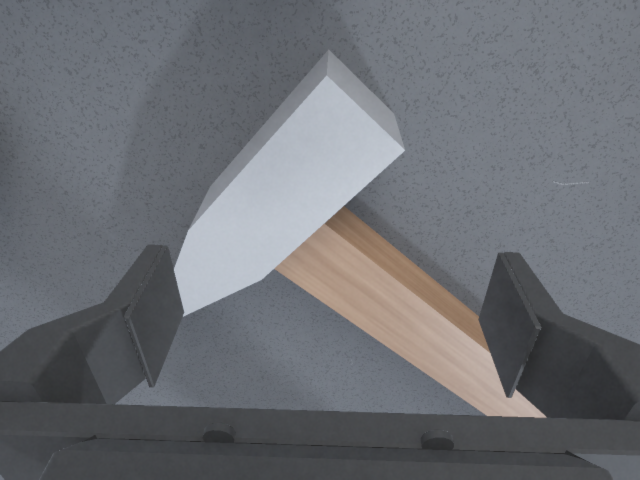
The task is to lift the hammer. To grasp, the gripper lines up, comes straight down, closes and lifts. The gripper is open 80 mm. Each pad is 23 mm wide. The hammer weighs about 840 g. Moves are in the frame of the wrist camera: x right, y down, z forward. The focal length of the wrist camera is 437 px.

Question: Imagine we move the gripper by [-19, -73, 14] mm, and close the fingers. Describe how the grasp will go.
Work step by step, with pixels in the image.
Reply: Open fingertips: [127, 26] and [401, 28]
Their height above the table: 14 mm
Way in: clear.
The fingers overlap it by 17 mm from their tips.
They only catch its edge, so the first finger pushes it aside.
Answer: A finger catches its edge, and pushes it aside.
